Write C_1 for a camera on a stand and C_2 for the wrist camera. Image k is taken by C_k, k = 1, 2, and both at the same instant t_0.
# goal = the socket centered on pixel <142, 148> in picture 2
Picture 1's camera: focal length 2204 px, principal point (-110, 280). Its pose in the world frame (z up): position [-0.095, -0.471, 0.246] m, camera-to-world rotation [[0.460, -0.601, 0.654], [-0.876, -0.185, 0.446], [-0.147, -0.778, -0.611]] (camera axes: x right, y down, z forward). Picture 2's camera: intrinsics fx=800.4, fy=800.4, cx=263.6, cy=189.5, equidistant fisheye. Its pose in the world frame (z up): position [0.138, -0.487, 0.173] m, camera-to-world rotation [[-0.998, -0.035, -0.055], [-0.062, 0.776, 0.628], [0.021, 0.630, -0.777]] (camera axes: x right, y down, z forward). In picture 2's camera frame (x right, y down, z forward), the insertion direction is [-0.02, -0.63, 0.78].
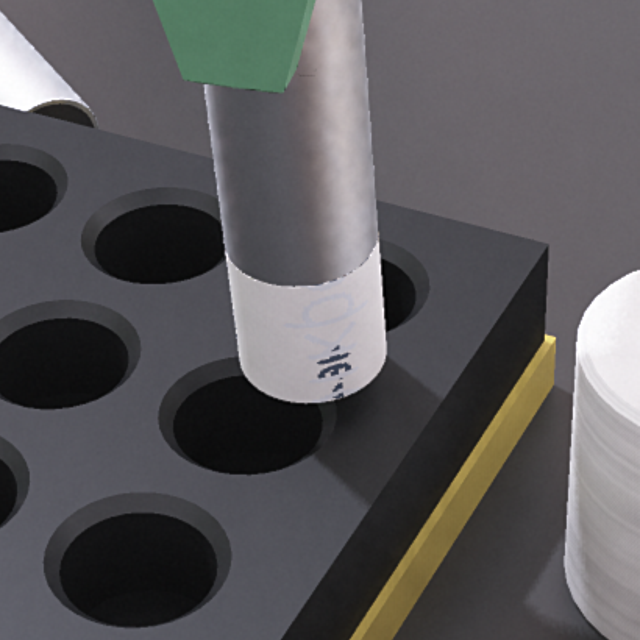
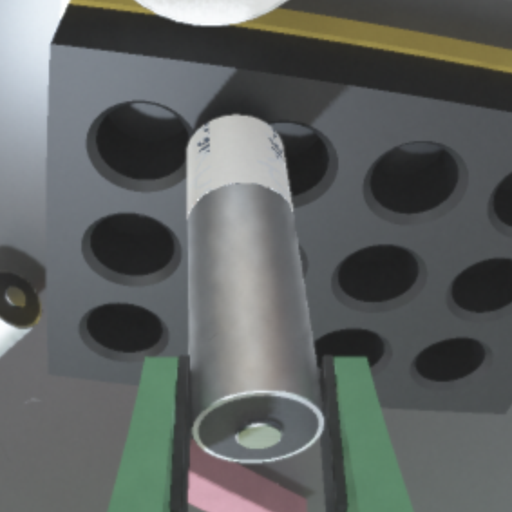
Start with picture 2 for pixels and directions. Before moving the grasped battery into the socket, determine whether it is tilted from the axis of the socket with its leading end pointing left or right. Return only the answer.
left
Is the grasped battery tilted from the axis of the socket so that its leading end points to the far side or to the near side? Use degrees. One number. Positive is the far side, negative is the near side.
-1
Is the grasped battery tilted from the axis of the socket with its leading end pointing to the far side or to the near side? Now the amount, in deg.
1 degree to the near side
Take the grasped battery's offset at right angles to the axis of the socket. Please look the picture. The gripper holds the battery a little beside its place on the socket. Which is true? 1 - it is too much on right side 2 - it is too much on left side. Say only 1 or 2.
1
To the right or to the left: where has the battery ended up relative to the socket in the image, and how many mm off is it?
To the right, 20.6 mm
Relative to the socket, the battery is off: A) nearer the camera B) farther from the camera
A
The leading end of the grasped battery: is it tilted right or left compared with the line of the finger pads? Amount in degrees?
3 degrees left
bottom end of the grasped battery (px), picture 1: (312, 353)
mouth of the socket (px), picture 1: (344, 285)
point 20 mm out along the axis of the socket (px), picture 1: (341, 180)
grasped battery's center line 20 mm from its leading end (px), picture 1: (302, 250)
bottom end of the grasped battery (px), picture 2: (235, 153)
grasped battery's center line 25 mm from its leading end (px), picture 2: (241, 232)
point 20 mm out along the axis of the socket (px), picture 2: (132, 206)
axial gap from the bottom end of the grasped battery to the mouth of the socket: 3.9 mm
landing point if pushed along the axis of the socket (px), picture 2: (235, 143)
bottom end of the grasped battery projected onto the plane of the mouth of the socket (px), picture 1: (313, 374)
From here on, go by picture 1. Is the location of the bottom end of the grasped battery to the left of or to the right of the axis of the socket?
left
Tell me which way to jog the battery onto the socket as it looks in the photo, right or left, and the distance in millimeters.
Right, 4.9 millimeters
